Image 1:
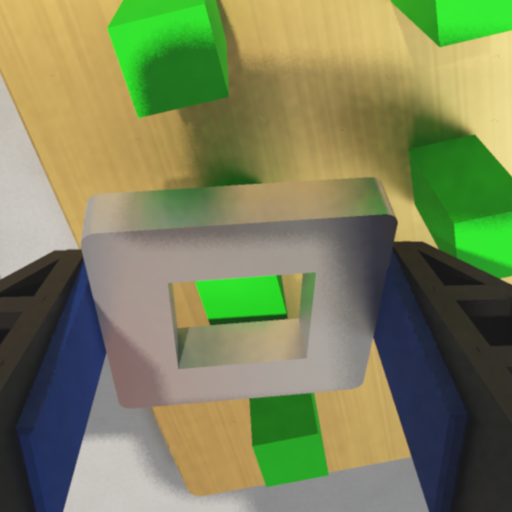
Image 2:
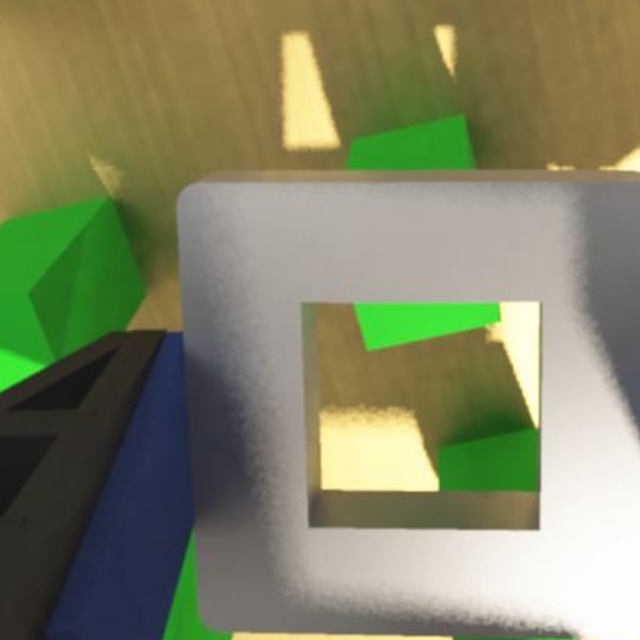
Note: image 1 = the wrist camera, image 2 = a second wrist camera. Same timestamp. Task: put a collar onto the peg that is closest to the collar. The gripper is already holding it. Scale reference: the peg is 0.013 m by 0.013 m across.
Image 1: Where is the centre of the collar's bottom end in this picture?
x=238, y=283

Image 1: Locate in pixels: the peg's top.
x=242, y=301

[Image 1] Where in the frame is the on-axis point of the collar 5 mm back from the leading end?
x=241, y=309

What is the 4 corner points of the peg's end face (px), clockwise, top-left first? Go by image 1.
x=194, y=279, x=272, y=262, x=288, y=322, x=214, y=337

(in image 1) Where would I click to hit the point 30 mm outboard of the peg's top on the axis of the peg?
x=251, y=462

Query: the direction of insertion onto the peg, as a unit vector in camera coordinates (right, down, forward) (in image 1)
[-0.04, -0.48, 0.88]

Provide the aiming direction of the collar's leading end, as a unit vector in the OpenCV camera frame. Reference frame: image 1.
[-0.10, -0.63, 0.77]

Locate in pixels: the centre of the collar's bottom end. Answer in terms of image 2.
x=427, y=387

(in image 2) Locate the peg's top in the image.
x=418, y=274

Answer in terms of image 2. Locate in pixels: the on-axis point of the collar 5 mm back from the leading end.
x=424, y=407

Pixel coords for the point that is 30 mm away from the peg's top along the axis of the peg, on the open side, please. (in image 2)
x=411, y=466

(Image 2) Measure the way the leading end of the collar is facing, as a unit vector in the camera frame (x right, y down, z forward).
[0.05, -0.17, 0.98]

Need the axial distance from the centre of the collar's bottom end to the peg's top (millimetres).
5.7

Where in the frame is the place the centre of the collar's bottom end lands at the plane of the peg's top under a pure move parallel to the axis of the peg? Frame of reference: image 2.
x=428, y=356

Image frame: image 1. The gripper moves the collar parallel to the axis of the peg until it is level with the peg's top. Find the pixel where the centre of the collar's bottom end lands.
x=237, y=260

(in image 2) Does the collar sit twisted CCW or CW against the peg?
It sits twisted 12° CW.

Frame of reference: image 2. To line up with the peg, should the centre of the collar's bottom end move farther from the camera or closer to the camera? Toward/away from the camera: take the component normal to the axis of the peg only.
closer

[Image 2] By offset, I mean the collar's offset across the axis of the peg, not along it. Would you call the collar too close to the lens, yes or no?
No

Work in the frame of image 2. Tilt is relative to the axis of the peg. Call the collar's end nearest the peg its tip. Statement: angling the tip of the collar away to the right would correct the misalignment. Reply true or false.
false

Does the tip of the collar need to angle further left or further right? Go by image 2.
Further left

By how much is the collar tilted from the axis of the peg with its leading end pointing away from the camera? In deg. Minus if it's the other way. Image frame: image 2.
11

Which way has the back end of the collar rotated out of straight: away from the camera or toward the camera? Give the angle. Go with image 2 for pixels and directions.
Toward the camera, 11°

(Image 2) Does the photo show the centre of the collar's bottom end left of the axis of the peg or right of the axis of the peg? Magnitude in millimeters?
1.1 mm right

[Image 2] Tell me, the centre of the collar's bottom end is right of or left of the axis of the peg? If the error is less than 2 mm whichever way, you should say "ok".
ok
